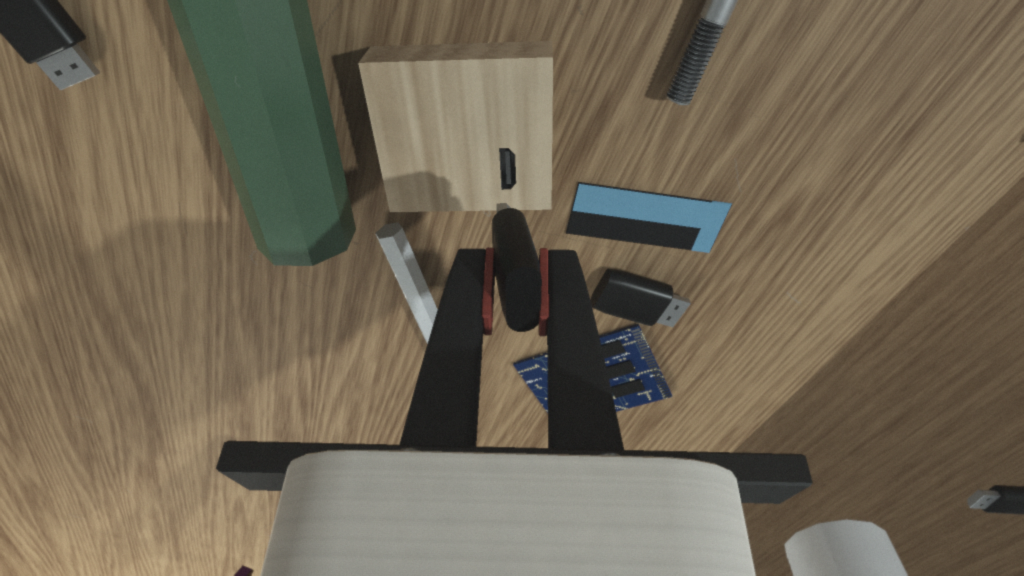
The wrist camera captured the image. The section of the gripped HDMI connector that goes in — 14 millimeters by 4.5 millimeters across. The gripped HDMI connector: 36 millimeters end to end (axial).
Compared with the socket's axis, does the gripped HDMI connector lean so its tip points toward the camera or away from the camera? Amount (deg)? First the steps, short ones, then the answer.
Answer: Tip at (504, 225)
30 mm back along its center line: (520, 286)
If it were straight, that would be at (499, 295)
The difference has a component of 9.3 px toward the camera
At about 3.23 px/mm, that's 9.3 / 3.23 = 2.9 mm
Its tail end leans asin(2.9 / 30) = 6° that way, so its tip points away from the camera
=> 6° away

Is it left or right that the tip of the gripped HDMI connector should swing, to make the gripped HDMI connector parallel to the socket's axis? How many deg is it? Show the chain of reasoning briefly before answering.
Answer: Tip at (504, 225)
30 mm back along its center line: (520, 286)
If it were straight, that would be at (499, 295)
The difference has a component of 19.5 px right
At about 4.23 px/mm, that's 19.5 / 4.23 = 4.6 mm
Its tail end leans asin(4.6 / 30) = 9° that way, so its tip points left
=> 9° right

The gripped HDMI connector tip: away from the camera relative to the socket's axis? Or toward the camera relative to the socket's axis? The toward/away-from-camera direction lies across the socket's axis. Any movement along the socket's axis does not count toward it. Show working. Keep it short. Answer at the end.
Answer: Tip at (504, 225), socket at (508, 169)
Gap along the axis ≈ 26.3 mm
Pushed straight in, it lands at (508, 179)
Its miss has a component of 9.8 px away from the camera
Scale that way ≈ 2.86 px/mm
Offset = 9.8 / 2.86 = 3.4 mm
=> away

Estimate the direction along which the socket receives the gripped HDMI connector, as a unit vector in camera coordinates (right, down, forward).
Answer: [0.03, -0.64, 0.77]

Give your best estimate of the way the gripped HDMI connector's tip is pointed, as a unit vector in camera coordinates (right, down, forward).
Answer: [-0.13, -0.57, 0.81]

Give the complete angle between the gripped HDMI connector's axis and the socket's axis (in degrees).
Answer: 10
